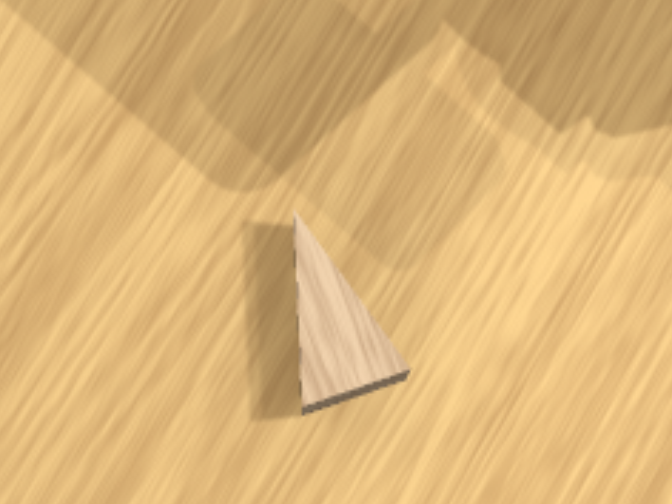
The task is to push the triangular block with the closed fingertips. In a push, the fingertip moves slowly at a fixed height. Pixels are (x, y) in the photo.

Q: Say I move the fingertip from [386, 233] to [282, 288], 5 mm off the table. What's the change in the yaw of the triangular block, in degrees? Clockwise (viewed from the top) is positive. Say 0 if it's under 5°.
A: -38
